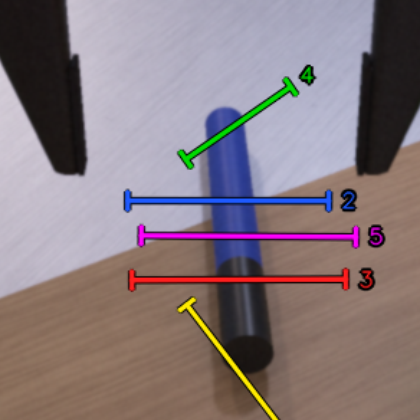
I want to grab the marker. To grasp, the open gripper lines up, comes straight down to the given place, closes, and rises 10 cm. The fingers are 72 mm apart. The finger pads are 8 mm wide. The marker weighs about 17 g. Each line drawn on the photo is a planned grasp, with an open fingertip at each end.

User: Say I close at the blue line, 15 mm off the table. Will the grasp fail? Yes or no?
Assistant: Yes
